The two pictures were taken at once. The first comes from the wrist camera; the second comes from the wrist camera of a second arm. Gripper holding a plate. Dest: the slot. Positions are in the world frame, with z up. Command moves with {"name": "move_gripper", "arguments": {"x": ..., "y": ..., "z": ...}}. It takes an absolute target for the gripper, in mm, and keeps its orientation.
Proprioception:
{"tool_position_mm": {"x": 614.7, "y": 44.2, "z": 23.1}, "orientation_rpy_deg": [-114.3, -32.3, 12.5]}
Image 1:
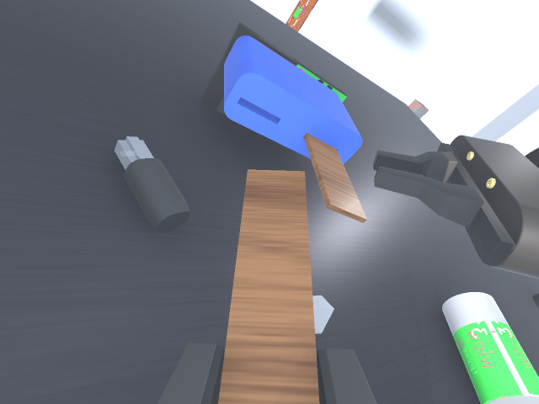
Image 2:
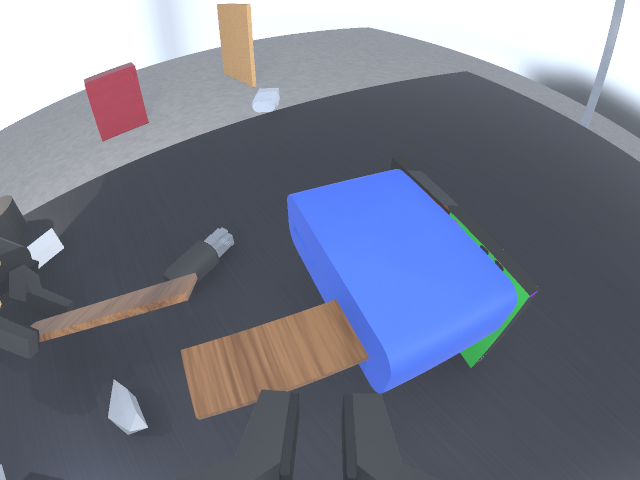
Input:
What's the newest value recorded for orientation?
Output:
[-114.3, -32.3, 12.5]
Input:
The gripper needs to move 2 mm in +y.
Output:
{"name": "move_gripper", "arguments": {"x": 614.7, "y": 46.2, "z": 23.1}}
